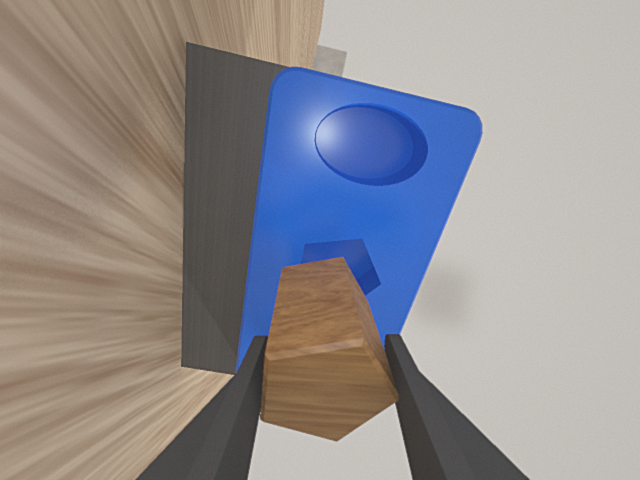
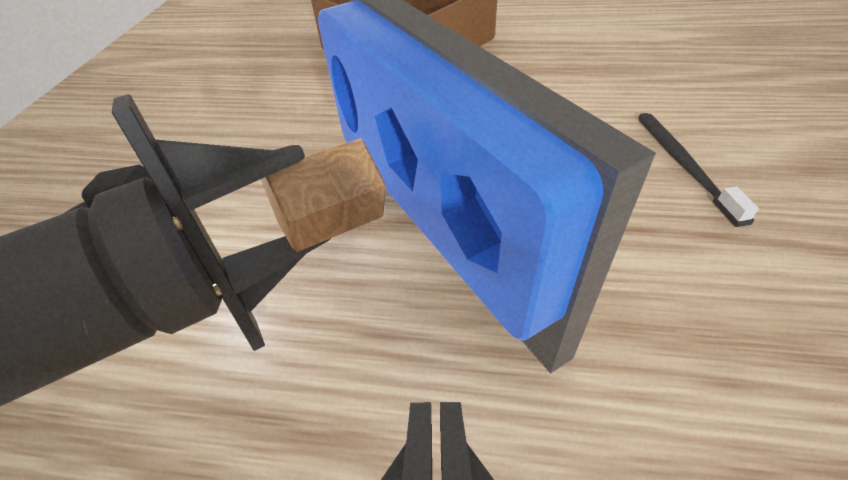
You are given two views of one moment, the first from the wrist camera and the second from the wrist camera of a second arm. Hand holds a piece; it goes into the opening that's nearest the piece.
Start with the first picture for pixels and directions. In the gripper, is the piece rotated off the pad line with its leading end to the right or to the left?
left
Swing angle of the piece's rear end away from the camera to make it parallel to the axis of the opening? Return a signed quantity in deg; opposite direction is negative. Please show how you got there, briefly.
Leading end at [319, 295]
30 mm back along its center line: [323, 349]
If it were straight, that would be at [318, 348]
The difference has a component of 1.0 px further from the camera
At about 2.4 px/mm, that's 1.0 / 2.4 = 0.4 mm
Its rear end leans asin(0.4 / 30) = 1° that way, so its leading end points nearer to the camera
Answer: -1
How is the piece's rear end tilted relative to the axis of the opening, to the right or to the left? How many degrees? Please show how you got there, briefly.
Leading end at [319, 295]
30 mm back along its center line: [323, 349]
If it were straight, that would be at [318, 348]
The difference has a component of 4.3 px to the right
At about 3.12 px/mm, that's 4.3 / 3.12 = 1.4 mm
Its rear end leans asin(1.4 / 30) = 3° that way, so its leading end points to the left
Answer: right, 3 degrees
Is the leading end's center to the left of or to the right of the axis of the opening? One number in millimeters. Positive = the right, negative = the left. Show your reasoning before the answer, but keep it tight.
Leading end at [319, 295], opening at [336, 275]
Gap along the axis ≈ 16.7 mm
Pushed straight in, it lands at [320, 275]
Its miss has a component of 16.5 px to the left
Scale that way ≈ 2.07 px/mm
Offset = 16.5 / 2.07 = 8.0 mm
Answer: -8.0
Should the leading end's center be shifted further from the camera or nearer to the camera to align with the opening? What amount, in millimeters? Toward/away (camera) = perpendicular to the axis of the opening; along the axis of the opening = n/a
further, 0.4 mm
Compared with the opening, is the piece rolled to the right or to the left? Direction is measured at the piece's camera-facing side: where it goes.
left
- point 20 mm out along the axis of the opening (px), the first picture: [339, 300]
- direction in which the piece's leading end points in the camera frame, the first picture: [-0.04, -0.39, 0.92]
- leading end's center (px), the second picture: [369, 175]
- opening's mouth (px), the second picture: [396, 148]
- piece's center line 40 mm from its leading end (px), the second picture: [289, 205]
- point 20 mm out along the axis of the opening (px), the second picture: [359, 163]
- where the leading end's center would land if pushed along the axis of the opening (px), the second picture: [399, 163]
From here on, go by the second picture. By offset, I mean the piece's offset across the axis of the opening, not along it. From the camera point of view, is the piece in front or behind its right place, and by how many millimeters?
Behind, 3.8 mm
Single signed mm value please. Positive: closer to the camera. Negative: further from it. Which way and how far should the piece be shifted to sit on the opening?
3.8
